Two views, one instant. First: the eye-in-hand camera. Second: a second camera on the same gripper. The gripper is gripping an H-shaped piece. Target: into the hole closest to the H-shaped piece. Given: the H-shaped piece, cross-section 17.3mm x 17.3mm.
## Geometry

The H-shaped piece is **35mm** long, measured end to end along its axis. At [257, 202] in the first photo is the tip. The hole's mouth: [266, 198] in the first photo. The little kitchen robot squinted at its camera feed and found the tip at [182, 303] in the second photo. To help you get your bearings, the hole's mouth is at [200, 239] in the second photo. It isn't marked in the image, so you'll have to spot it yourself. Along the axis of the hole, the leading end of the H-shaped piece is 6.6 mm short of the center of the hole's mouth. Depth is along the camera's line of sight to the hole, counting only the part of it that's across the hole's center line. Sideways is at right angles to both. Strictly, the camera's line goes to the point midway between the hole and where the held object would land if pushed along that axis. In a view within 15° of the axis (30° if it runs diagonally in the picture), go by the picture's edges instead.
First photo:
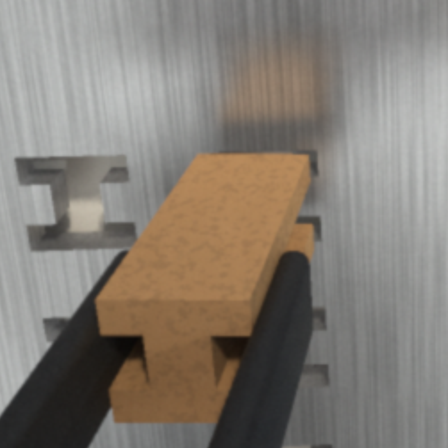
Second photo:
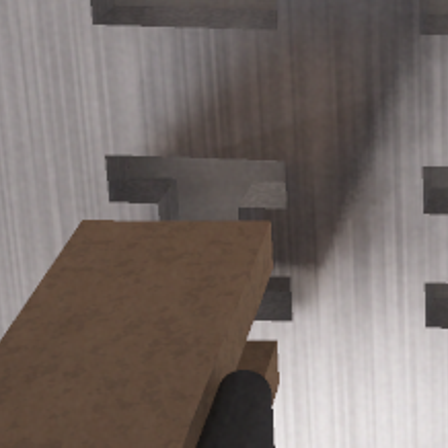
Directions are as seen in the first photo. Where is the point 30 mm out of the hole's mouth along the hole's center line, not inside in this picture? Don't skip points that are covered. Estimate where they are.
[227, 315]
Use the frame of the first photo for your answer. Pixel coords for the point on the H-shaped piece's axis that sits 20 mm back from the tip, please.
[219, 280]
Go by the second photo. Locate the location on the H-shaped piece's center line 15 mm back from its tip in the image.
[137, 400]
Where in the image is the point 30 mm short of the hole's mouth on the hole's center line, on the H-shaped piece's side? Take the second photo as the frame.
[79, 432]
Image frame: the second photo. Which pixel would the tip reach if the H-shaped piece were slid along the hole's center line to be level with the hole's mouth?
[204, 267]
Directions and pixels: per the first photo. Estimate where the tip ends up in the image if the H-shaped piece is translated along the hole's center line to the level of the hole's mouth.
[264, 182]
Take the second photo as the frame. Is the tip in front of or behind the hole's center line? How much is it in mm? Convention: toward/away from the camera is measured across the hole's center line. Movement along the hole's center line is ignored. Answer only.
behind, 2.5 mm
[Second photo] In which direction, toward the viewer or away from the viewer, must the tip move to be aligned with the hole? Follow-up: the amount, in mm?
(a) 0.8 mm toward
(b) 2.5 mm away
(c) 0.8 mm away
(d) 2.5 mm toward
d
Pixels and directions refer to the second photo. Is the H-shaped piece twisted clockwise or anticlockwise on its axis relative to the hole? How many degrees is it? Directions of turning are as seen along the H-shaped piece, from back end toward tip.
0°
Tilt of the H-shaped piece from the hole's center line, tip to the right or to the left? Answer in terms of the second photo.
left
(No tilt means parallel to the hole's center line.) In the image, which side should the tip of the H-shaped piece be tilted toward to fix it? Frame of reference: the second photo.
Right
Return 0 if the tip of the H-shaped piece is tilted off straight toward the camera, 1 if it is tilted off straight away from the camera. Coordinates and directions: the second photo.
1
